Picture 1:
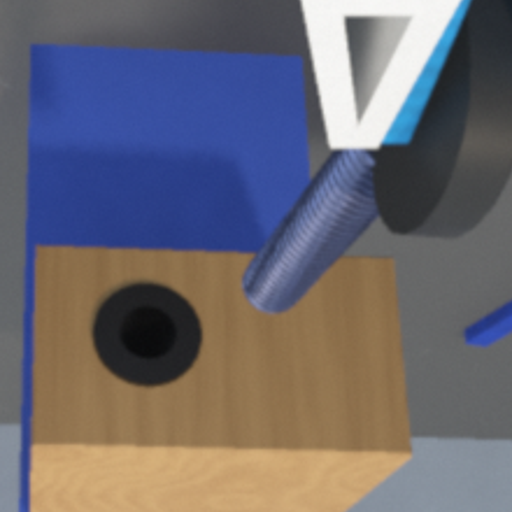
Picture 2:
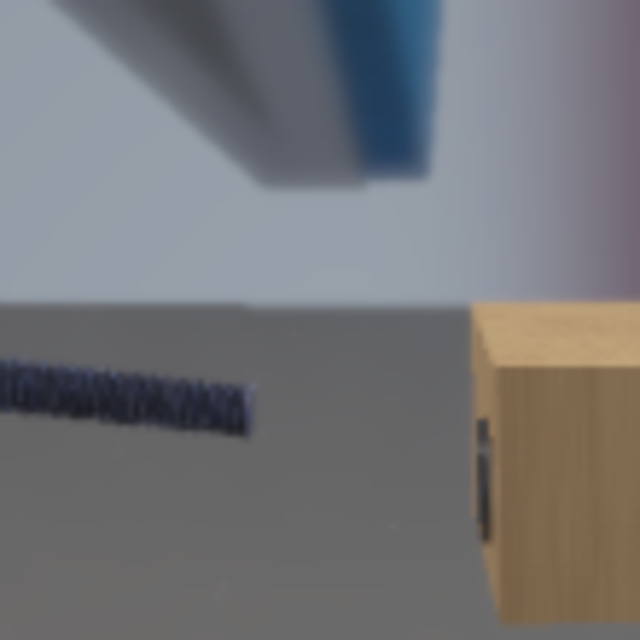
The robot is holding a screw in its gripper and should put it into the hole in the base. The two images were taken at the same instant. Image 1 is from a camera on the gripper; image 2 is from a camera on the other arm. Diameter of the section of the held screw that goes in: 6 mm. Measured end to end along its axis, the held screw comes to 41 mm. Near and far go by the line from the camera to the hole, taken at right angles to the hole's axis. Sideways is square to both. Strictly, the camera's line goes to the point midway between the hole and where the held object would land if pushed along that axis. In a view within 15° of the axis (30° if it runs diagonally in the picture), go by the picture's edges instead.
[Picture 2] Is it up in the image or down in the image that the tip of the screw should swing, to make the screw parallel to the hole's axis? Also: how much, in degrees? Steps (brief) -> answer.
Tip at (251, 412)
20 mm back along its center line: (58, 391)
If it were straight, that would be at (56, 412)
The difference has a component of 21.7 px up in the image
At about 9.71 px/mm, that's 21.7 / 9.71 = 2.2 mm
Its back end leans asin(2.2 / 20) = 6° that way, so its tip points down in the image
Answer: Up, 6°

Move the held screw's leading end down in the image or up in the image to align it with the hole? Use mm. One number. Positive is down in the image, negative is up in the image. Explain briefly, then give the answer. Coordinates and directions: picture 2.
Tip at (251, 412), hole at (479, 481)
Gap along the axis ≈ 23.7 mm
Pushed straight in, it lands at (474, 412)
Its miss has a component of 68.4 px up in the image
Scale that way ≈ 9.47 px/mm
Offset = 68.4 / 9.47 = 7.2 mm
Answer: 7.2

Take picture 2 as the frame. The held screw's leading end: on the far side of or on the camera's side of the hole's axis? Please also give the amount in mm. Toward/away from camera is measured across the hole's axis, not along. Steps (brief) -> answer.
Picture 2: tip at (251, 412), hole at (479, 481)
Picture 1: tip at (270, 285), hole at (148, 332)
Let g be the gap along the axis, d the offset away from picture 2's camera, and s the offset downward in picture 2
s ≈ -7.2 mm
In picture 2 it looks 24.0 mm out along the axis: 1.0 g + 0.05 d = 24.0
In picture 1 it looks 10.1 mm across the axis (right is positive): 0.9 d - 0.45 s = 10.1
Solving: g = 23.6 mm, d = 7.6 mm
Answer: Far side, 7.6 mm

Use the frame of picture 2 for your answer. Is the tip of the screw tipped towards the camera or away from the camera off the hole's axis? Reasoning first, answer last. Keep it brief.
If it were straight, the screw would be seen about 93° from end-on
It's seen about 96° from end-on
Its back end leans 96 - 93 = 3° away from the camera, so its tip points towards the camera
Answer: Towards

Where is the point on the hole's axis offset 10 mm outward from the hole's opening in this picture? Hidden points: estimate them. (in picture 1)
(158, 294)

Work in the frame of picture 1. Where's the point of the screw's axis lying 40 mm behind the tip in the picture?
(487, 30)

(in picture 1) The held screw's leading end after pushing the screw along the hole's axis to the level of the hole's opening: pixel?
(224, 377)
